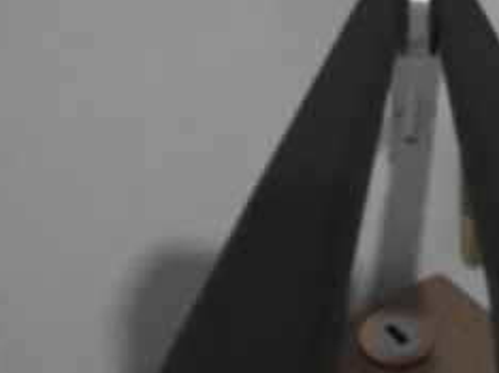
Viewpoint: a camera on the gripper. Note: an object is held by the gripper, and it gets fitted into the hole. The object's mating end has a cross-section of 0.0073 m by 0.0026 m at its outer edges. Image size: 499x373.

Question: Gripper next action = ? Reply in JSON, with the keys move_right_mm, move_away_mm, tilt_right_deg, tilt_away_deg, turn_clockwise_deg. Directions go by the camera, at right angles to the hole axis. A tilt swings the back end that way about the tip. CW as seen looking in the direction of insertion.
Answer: {"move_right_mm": -2.2, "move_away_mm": -3.2, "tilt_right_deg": -2, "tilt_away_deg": -1, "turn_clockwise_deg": -38}
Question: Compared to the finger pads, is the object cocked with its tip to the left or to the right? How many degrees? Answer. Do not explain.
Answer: Left, 3°
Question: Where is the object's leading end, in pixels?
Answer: [410, 141]
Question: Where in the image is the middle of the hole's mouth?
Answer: [396, 334]
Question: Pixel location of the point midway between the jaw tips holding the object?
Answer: [417, 2]
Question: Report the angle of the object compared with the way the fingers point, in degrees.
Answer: 93°
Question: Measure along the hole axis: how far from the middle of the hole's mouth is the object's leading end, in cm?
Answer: 5.10 cm
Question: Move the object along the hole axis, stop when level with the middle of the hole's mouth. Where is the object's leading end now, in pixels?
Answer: [406, 325]
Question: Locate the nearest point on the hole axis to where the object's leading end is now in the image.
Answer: [400, 148]
